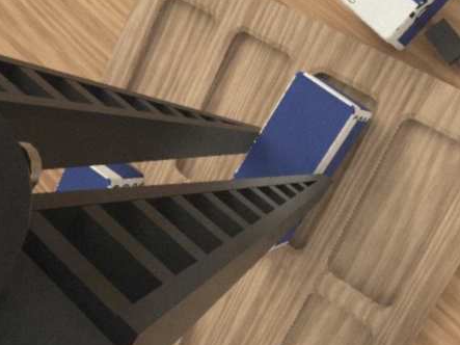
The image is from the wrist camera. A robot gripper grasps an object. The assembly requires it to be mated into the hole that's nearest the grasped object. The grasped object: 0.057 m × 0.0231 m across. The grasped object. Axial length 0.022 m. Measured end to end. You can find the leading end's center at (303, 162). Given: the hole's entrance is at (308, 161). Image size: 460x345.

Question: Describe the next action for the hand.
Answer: Twist the object 6° counterclockwise, as seen from its tail end. Then guide it straight in.

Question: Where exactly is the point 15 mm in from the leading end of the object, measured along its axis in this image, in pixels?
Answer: (287, 163)

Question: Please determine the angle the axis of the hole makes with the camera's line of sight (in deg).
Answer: 20

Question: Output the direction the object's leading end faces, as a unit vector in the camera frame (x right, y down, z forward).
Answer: [0.39, 0.01, 0.92]

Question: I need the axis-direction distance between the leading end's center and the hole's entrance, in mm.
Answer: 2

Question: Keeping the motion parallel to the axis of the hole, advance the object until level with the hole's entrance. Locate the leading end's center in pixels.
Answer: (304, 162)

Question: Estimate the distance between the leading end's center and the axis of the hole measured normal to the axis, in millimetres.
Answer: 1
